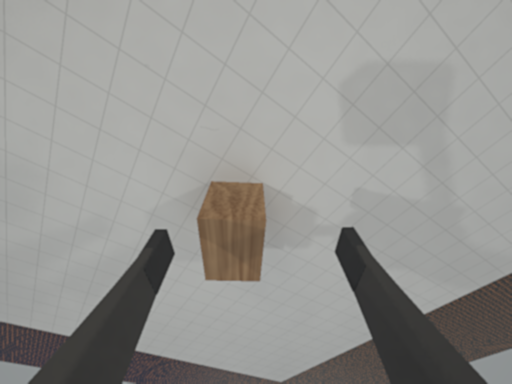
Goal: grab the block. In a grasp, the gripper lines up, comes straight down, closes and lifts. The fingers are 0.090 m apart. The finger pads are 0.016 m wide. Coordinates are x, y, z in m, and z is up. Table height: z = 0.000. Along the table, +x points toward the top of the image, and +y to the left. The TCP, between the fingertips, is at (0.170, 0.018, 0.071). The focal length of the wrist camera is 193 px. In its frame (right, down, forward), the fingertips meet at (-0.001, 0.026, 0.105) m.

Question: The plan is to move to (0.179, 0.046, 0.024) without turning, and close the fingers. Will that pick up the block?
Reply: No

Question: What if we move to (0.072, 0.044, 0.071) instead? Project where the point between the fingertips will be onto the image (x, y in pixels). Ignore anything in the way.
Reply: (223, 328)

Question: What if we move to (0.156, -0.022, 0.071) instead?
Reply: (324, 257)

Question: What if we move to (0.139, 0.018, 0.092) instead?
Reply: (255, 311)

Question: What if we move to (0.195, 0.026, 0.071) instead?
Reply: (238, 202)

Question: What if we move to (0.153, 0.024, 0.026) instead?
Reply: (246, 214)

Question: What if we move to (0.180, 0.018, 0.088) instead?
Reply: (255, 251)

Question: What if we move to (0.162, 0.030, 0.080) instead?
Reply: (232, 265)

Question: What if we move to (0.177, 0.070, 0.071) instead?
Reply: (154, 231)
